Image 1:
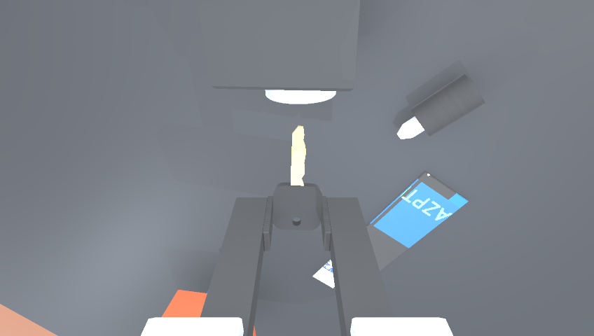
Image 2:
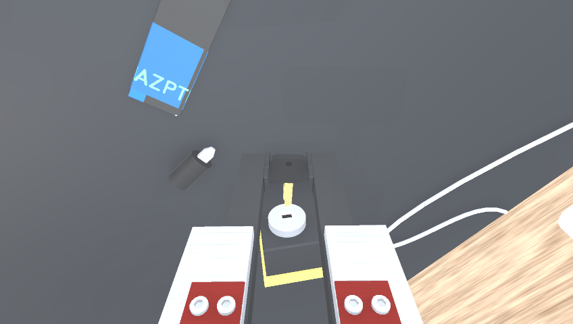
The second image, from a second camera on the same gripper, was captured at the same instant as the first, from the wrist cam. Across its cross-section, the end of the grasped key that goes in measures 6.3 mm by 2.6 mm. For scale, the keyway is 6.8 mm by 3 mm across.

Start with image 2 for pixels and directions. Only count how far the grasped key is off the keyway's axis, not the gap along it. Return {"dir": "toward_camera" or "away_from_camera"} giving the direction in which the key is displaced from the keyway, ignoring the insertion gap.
{"dir": "toward_camera"}
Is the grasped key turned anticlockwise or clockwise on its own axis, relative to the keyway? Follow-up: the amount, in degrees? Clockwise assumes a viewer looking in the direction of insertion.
Unclear from this view: somewhere between 38° clockwise and 3° clockwise. I'd look again from closer, or from another side.
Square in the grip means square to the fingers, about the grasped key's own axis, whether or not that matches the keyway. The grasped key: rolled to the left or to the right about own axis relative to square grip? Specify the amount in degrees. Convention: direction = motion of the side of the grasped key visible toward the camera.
Can't tell exactly from this view: somewhere between 19° left and 16° right. A closer look or another angle would help.
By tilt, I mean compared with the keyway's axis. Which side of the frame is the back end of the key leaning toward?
Right
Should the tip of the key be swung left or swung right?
It should be swung right.
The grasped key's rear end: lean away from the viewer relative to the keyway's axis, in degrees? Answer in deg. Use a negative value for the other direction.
-11
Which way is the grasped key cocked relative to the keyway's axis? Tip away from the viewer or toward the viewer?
Away
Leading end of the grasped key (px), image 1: (300, 126)
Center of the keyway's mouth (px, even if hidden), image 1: (300, 93)
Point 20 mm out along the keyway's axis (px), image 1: (301, 142)
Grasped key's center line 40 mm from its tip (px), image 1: (296, 217)
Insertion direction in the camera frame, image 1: [-0.02, -0.87, -0.49]
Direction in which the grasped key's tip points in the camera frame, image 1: [0.04, -0.95, -0.32]
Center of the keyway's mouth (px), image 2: (286, 216)
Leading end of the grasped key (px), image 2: (286, 204)
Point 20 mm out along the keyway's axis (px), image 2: (285, 194)
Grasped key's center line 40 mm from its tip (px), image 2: (288, 162)
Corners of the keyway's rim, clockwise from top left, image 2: (281, 215), (291, 214), (292, 217), (282, 218)
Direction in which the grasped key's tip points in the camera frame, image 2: [-0.03, 0.70, 0.71]
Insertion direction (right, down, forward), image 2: [0.04, 0.82, 0.57]
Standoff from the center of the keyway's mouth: 12 mm
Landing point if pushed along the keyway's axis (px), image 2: (287, 218)
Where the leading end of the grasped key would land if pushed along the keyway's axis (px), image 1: (300, 95)
